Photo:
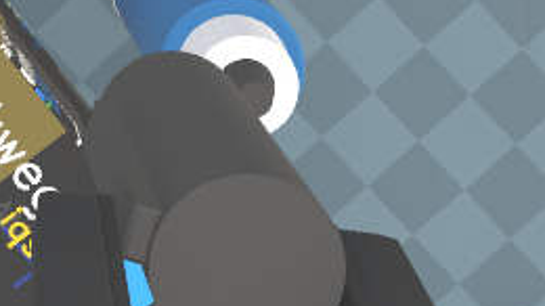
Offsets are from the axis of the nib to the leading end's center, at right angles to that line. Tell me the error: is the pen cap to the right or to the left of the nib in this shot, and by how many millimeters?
To the left, 10.7 millimeters
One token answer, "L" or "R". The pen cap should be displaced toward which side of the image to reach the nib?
R
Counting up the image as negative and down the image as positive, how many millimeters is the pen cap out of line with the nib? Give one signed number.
+2.0 mm
